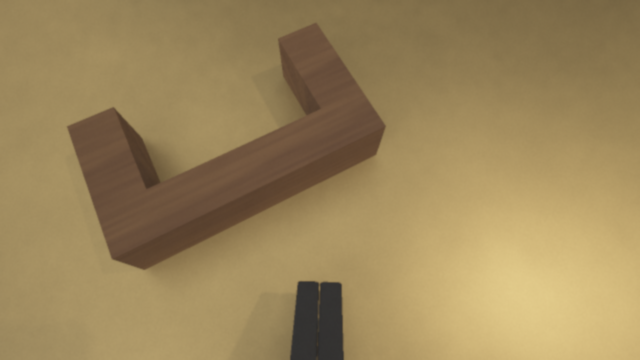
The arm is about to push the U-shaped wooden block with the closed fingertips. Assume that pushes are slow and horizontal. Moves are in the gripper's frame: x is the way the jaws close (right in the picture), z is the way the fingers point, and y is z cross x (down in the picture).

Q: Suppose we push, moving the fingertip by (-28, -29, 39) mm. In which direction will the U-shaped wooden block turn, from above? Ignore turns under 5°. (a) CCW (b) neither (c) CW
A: b
